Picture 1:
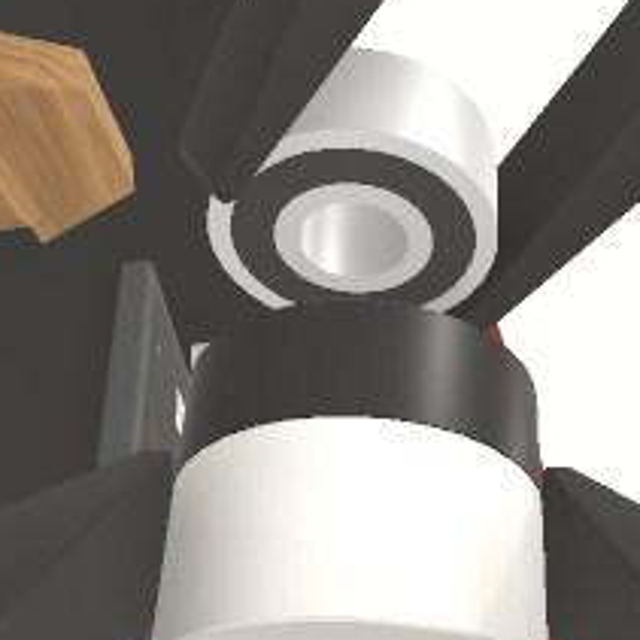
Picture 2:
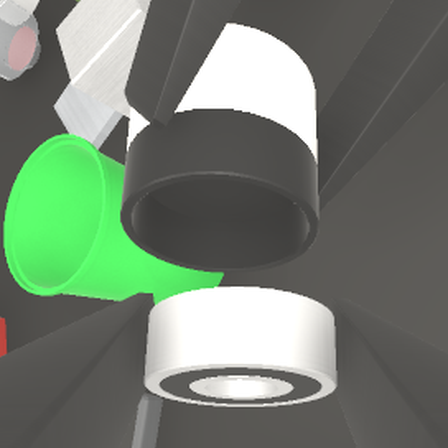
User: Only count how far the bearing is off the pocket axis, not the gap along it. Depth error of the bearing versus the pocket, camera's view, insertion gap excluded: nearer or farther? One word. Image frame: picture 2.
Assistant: nearer
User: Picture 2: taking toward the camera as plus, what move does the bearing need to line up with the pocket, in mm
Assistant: -1.9 mm
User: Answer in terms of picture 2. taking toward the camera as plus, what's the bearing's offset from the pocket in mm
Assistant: +1.9 mm
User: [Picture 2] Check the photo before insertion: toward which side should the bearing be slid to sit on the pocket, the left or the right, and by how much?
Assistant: The left, 5.4 mm
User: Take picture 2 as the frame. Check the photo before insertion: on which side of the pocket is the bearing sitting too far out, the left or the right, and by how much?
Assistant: The right, 5.4 mm
